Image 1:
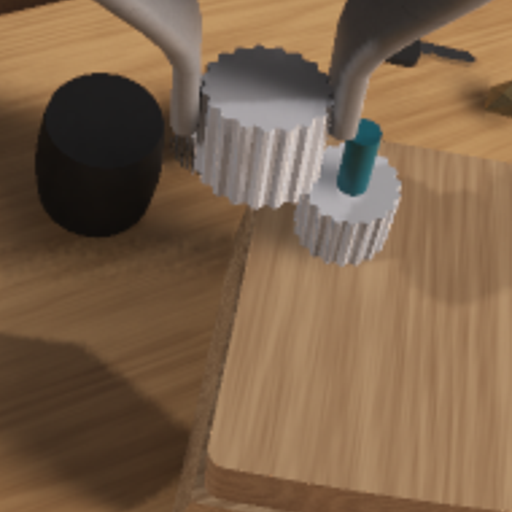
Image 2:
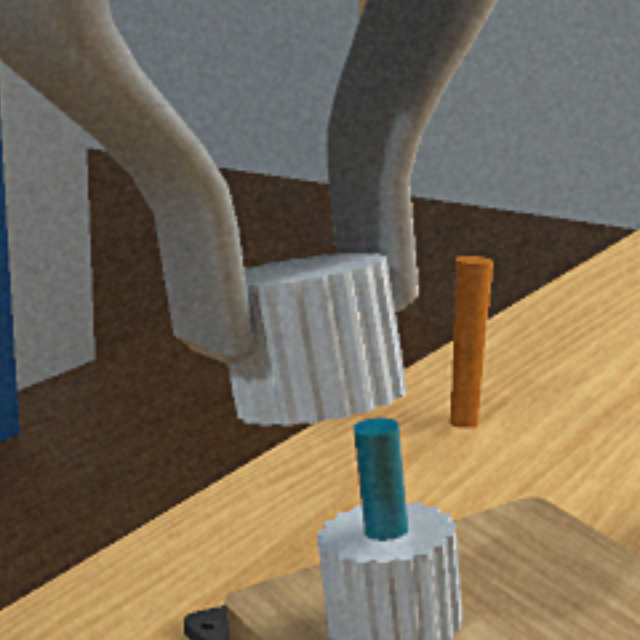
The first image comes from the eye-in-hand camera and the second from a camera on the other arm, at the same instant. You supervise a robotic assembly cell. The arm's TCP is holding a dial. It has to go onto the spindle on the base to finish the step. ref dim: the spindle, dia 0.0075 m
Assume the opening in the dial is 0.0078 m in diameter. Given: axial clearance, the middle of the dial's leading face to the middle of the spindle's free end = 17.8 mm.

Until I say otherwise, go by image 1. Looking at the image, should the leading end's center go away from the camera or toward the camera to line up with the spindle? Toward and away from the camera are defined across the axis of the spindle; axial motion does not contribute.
away

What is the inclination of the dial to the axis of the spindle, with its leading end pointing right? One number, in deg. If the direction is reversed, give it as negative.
-0.3

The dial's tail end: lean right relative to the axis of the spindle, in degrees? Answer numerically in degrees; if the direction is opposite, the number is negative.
+0.3

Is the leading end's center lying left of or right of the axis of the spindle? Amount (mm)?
20.1 mm left

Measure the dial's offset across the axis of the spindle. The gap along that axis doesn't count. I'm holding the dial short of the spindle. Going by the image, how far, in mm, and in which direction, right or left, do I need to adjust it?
20.1 mm, right

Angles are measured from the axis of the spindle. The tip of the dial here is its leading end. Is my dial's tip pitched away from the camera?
No.

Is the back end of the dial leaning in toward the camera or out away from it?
away

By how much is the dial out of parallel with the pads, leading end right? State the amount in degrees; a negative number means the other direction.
-2.3
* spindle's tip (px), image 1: [365, 132]
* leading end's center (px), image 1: [256, 162]
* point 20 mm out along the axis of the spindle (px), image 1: [380, 70]
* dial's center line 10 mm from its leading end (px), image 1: [262, 122]
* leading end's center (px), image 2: [322, 402]
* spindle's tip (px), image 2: [376, 426]
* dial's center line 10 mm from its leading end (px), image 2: [310, 330]
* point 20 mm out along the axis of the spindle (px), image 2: [364, 308]
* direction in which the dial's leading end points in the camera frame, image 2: [0.12, 0.93, 0.35]
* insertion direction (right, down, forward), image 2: [0.04, 0.87, 0.49]
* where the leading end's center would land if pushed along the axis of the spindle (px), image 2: [336, 518]
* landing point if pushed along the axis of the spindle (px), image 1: [250, 215]
